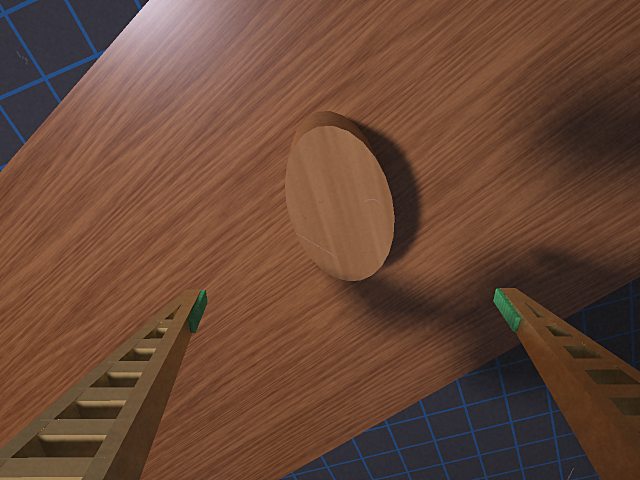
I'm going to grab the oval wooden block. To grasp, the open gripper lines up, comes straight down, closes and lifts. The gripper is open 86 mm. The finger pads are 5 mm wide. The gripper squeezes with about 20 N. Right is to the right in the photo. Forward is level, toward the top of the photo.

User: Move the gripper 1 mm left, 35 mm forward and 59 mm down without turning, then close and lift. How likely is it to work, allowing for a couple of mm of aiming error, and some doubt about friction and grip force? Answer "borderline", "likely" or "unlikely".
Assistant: borderline
